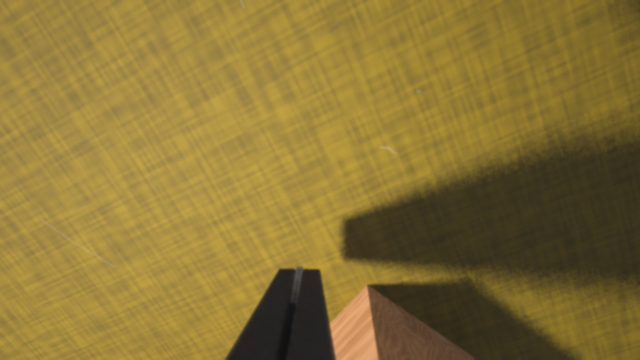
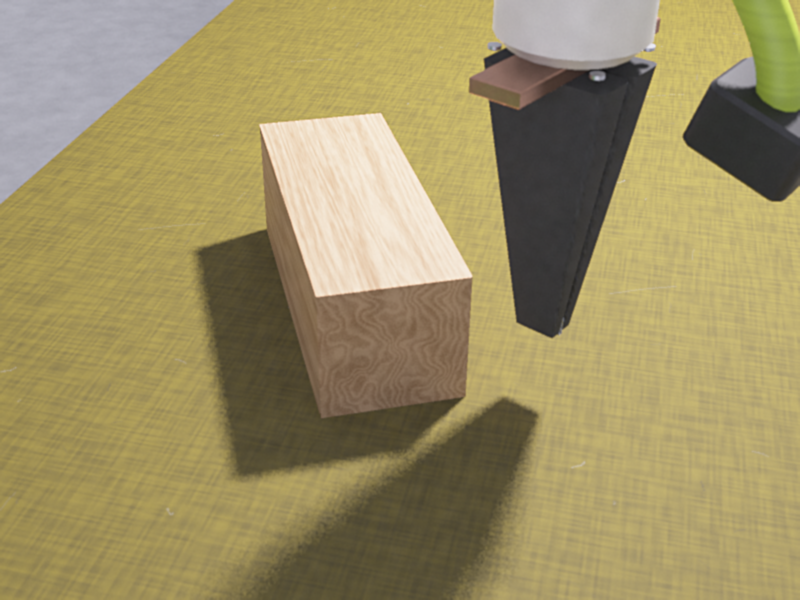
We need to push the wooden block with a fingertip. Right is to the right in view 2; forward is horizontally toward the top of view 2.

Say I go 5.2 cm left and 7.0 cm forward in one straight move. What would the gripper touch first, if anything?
The wooden block
